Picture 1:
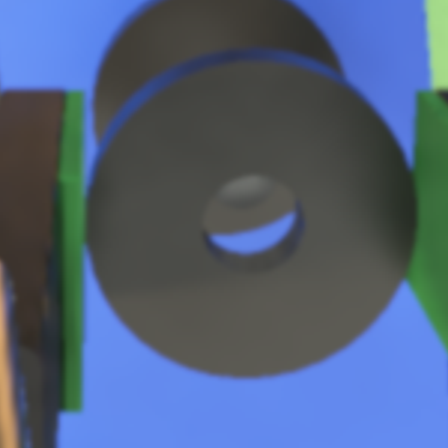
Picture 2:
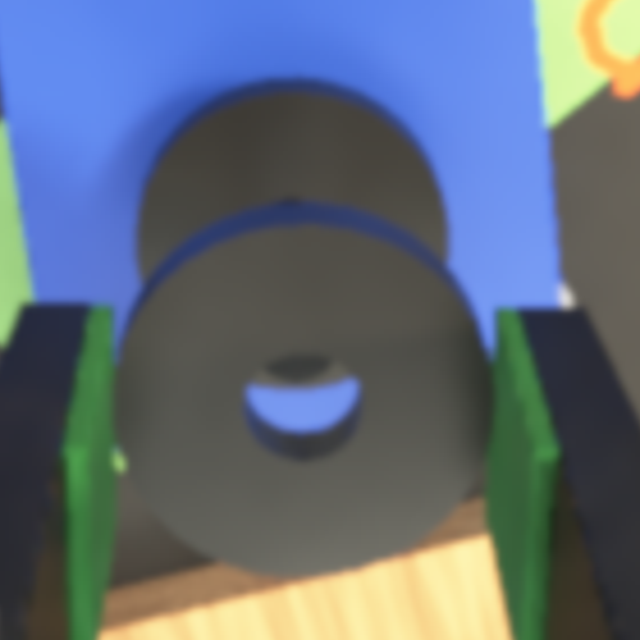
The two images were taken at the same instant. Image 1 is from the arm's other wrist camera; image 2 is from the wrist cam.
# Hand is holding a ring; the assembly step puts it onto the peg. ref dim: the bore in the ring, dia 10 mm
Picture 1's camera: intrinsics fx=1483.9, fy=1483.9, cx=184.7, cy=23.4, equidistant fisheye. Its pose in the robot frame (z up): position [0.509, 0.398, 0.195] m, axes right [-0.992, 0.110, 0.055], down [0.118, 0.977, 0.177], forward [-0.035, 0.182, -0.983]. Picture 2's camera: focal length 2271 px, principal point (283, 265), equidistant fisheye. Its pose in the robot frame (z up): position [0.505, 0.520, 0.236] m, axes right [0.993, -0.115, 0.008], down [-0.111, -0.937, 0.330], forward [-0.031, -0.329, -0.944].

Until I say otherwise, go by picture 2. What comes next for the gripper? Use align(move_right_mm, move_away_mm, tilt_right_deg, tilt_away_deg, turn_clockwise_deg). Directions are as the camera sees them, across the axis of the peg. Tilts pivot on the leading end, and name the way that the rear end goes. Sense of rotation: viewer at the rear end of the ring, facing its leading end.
align(-0.4, 0.5, 0, 0, 0)
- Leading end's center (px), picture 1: (247, 206)
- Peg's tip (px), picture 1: (242, 174)
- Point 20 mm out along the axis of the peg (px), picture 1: (261, 231)
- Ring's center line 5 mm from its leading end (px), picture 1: (251, 220)
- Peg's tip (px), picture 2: (296, 343)
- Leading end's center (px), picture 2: (302, 379)
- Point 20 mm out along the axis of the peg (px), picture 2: (299, 429)
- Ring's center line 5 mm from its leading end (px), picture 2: (303, 401)
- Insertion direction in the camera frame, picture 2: [-0.01, -0.33, 0.94]
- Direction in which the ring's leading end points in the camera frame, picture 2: [-0.01, -0.33, 0.94]
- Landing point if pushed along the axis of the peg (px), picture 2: (300, 338)
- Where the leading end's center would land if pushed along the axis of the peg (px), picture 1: (238, 178)
